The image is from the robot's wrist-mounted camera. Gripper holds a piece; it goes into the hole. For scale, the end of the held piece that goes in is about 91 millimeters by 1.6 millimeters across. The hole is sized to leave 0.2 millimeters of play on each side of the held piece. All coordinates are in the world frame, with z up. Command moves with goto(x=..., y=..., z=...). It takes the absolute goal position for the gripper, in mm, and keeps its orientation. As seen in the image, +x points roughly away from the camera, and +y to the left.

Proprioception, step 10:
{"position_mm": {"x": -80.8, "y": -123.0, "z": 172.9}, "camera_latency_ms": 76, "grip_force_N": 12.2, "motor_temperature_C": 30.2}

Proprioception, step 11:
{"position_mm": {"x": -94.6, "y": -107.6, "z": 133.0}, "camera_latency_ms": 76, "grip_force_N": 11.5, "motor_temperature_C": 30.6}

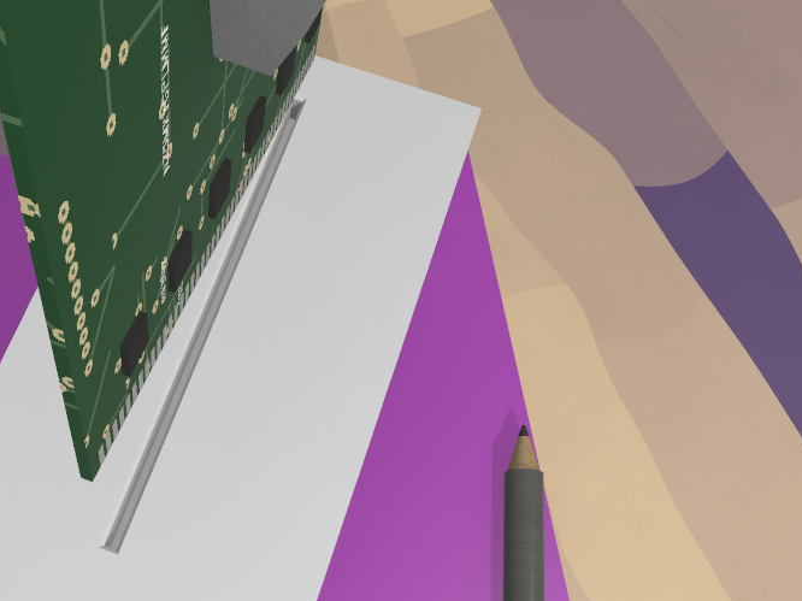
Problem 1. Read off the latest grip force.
11.5 N
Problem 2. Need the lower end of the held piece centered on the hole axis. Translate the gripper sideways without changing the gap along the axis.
goto(x=-96.3, y=-106.4, z=133.0)
